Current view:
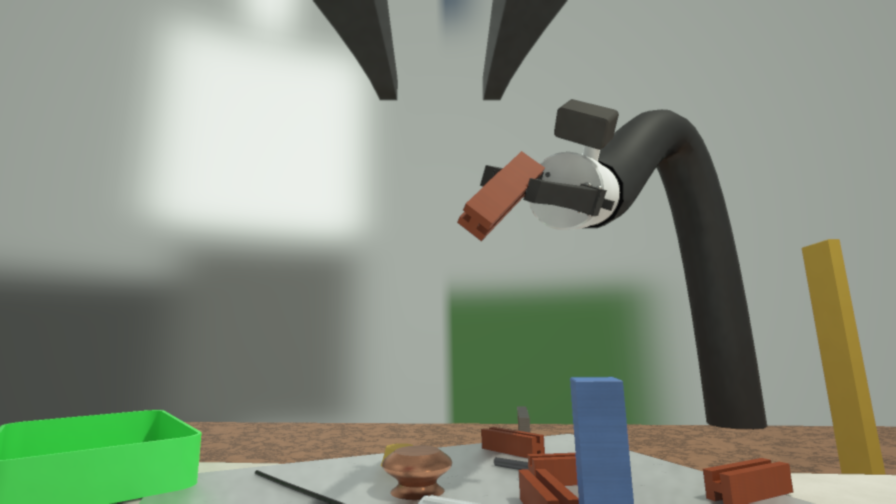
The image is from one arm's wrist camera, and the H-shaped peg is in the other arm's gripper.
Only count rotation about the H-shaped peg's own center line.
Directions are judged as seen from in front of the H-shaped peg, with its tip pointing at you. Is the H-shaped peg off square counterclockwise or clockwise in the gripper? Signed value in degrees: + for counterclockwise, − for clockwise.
-24
